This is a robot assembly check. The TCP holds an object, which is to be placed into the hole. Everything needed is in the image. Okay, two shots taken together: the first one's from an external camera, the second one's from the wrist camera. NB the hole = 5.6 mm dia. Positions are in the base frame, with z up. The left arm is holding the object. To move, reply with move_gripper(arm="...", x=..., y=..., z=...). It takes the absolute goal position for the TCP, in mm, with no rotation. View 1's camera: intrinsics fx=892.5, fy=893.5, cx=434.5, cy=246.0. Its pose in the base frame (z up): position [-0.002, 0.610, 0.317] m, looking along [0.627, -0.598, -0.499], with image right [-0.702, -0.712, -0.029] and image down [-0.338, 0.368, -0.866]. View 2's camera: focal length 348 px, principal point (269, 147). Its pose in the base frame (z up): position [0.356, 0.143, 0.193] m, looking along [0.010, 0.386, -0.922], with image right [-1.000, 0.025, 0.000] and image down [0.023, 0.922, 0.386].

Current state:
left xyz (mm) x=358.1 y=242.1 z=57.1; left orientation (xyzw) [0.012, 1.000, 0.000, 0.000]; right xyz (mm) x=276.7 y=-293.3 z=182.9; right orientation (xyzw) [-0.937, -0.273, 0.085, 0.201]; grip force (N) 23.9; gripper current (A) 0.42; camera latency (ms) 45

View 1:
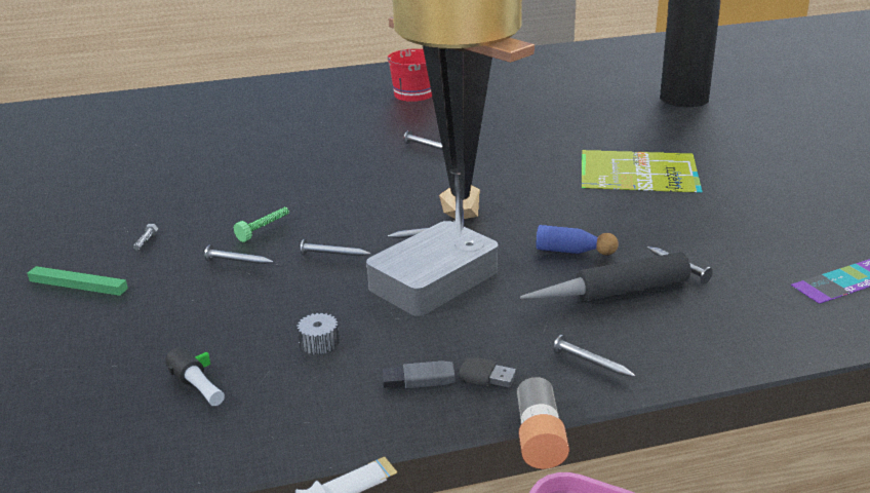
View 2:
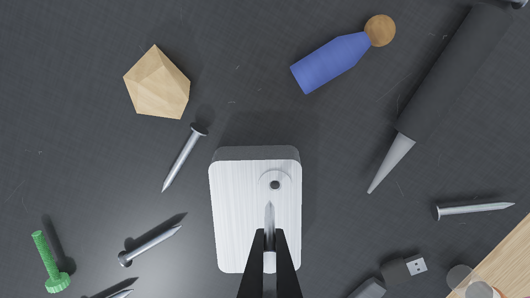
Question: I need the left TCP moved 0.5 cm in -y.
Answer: move_gripper(arm="left", x=358.1, y=237.1, z=57.1)
